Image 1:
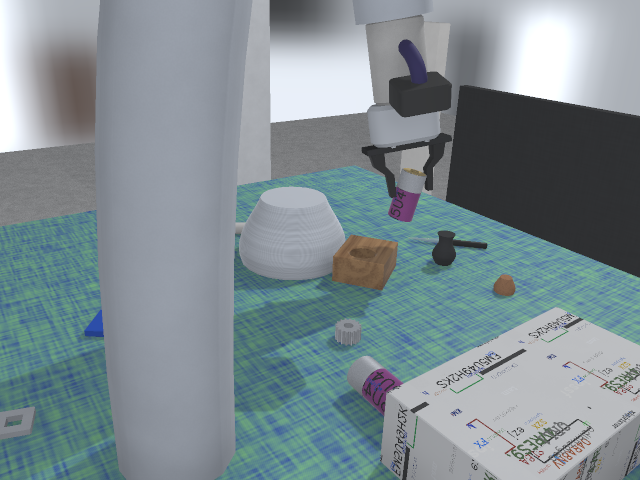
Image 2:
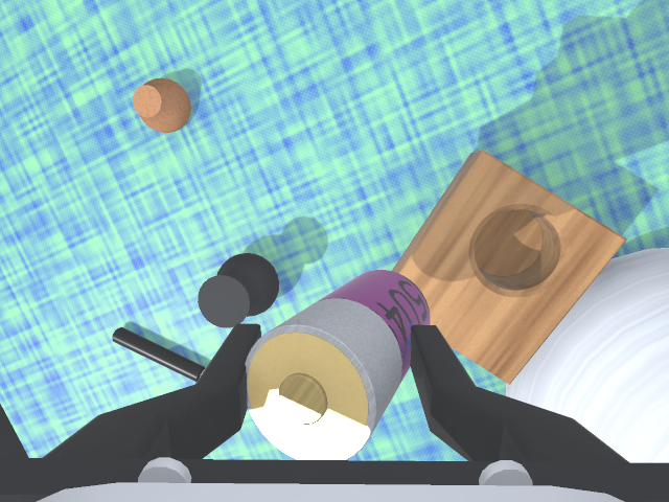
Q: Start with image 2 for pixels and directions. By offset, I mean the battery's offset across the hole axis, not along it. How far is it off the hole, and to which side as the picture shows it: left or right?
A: 42 mm to the left
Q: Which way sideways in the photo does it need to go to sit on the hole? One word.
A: right
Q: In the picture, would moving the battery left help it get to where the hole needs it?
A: No
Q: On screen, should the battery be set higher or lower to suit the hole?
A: higher
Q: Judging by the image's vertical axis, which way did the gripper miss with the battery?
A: Down
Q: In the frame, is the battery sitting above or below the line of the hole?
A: Below
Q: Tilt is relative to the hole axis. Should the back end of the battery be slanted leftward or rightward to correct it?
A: It should be slanted rightward.
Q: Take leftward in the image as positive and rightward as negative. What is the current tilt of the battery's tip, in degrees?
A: -13°
